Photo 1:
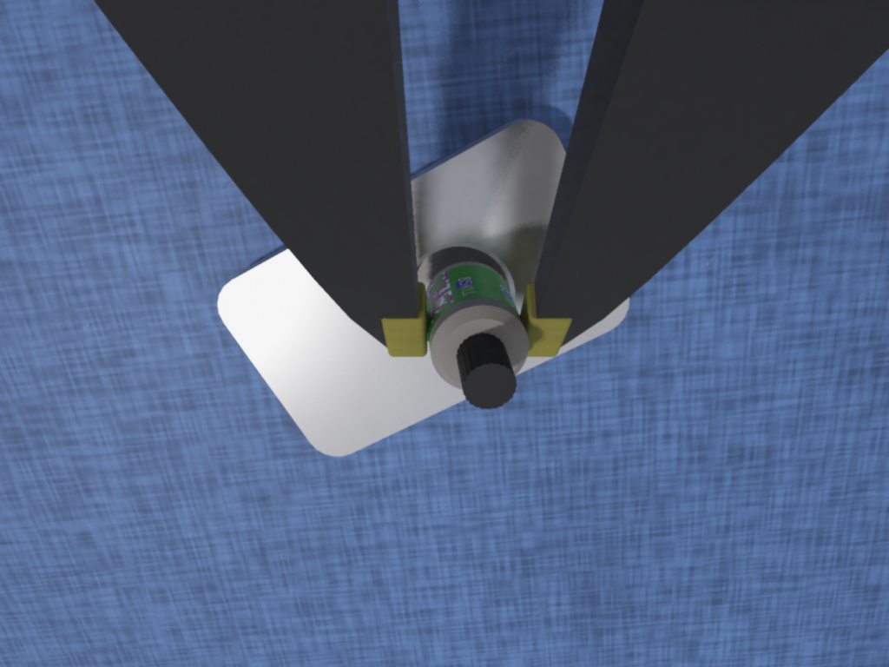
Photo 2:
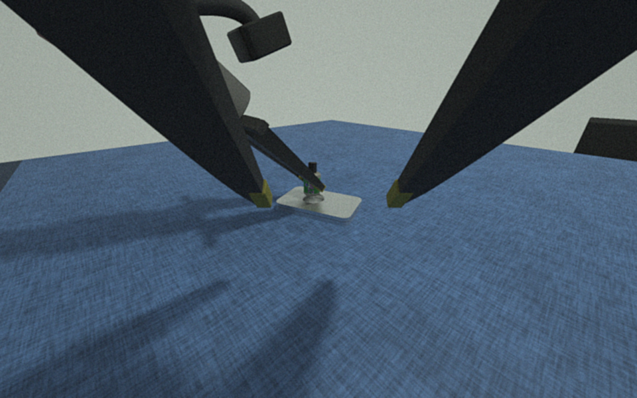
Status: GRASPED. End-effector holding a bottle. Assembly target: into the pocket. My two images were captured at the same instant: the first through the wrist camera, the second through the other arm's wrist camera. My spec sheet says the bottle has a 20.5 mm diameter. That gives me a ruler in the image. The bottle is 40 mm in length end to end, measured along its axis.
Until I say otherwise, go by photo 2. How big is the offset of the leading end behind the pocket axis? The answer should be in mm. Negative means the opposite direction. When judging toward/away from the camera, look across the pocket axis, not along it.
0.3
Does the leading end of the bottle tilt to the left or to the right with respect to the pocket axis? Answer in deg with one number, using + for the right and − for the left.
-2
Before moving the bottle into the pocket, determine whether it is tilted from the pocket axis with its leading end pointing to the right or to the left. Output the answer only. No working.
Left
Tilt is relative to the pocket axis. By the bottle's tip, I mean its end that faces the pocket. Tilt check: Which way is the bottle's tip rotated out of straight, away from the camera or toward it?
The tip is rotated 7° toward the camera.
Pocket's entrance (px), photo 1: (459, 298)
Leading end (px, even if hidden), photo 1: (465, 297)
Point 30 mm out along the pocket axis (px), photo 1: (462, 344)
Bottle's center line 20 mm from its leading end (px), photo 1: (476, 336)
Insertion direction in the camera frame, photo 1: [0.00, -0.37, 0.93]
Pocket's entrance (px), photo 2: (313, 198)
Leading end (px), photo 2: (311, 194)
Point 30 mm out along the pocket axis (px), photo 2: (313, 175)
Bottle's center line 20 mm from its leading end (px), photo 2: (312, 178)
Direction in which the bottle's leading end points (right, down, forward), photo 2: [-0.04, 0.95, 0.31]
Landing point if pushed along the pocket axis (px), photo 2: (311, 197)
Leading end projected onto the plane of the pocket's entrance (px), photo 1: (465, 291)
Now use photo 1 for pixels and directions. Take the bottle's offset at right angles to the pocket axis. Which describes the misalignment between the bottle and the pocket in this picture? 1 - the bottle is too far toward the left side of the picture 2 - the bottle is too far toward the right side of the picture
2
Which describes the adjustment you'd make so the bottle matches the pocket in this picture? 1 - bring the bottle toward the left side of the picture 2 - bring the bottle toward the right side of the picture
1
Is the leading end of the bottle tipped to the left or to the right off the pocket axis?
Left
